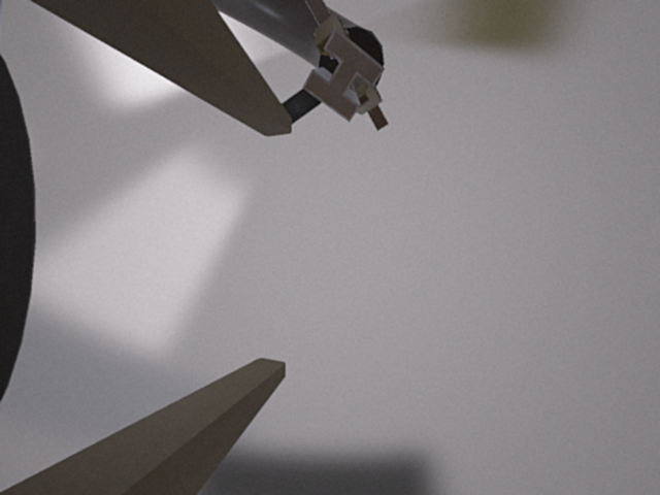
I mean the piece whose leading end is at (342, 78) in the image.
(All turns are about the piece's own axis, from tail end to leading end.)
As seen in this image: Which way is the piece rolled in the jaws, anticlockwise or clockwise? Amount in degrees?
Anticlockwise, 23°
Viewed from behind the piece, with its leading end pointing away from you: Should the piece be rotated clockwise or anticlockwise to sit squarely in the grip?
Anticlockwise
